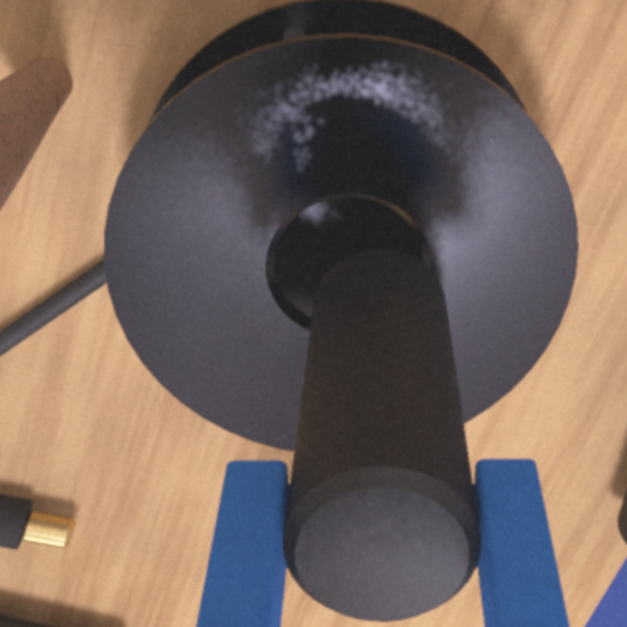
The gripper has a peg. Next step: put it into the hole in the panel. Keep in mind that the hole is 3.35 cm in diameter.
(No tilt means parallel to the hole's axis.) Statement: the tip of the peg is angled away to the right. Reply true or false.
true

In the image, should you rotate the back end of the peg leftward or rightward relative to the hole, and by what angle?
Rightward, 2.7°

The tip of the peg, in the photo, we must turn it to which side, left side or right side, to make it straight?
left

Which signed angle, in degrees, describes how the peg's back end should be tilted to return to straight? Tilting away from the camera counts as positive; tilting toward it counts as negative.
+2.0°

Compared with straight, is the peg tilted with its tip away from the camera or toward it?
It's tilted with its tip away from the camera.

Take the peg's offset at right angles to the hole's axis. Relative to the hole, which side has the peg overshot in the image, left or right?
Right

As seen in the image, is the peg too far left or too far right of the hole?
Too far right

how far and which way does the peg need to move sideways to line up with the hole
6.3 mm left

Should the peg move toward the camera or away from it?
toward

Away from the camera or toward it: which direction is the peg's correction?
Toward the camera.

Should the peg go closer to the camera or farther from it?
Closer
